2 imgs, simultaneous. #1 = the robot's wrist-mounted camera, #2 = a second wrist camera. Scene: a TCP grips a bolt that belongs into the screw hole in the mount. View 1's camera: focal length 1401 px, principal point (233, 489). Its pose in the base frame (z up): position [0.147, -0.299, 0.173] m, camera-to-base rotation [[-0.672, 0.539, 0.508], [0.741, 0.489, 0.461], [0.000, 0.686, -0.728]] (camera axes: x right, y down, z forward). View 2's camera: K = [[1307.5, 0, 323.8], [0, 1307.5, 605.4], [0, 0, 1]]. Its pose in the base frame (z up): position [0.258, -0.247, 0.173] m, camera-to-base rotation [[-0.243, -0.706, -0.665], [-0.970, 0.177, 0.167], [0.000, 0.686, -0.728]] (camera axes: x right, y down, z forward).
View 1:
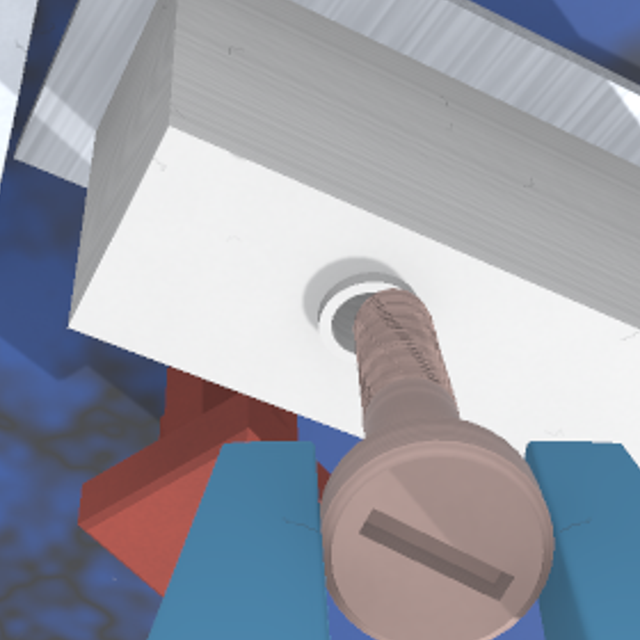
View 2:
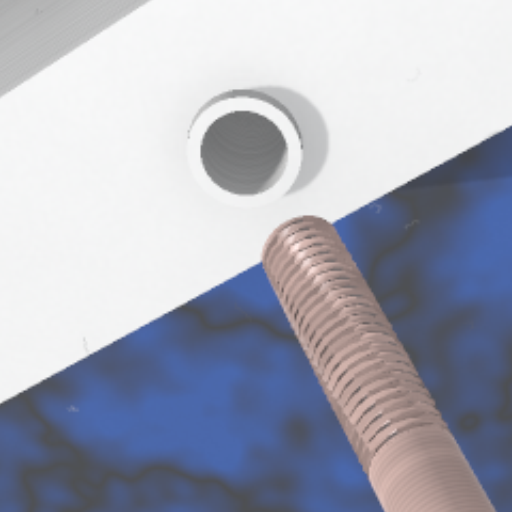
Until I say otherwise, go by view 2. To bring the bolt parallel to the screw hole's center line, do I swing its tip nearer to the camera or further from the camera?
further
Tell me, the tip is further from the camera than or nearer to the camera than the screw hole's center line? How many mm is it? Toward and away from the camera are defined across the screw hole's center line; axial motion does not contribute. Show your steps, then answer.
View 2: tip at (299, 249), screw hole at (244, 154)
View 1: tip at (392, 325), screw hole at (370, 324)
Let g be the gap along the axis, d the offset away from view 2's camera, and s the offset to the right in view 2
s ≈ 5.9 mm
In view 2 it looks 7.8 mm out along the axis: 0.41 g + 0.91 d - 0.05 s = 7.8
In view 1 it looks 0.4 mm out along the axis: 0.6 g - 0.27 d - 0.75 s = 0.4
Solving: g = 10.0 mm, d = 4.4 mm
So: further, 4.4 mm
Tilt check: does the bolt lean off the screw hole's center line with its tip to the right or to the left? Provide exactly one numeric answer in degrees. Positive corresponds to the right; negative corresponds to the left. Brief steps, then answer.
Tip at (299, 249)
30 mm back along its center line: (415, 466)
If it were straight, that would be at (293, 435)
The difference has a component of 127.2 px to the right
At about 12.41 px/mm, that's 127.2 / 12.41 = 10.2 mm
Its tail end leans asin(10.2 / 30) = 20° that way, so its tip points to the left
So: -20
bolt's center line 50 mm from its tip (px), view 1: (430, 524)
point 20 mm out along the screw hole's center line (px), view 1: (384, 445)
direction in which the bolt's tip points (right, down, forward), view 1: [0.05, -0.38, 0.92]
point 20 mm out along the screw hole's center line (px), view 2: (234, 253)
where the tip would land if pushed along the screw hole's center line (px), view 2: (300, 200)
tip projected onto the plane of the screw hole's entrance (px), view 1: (384, 269)
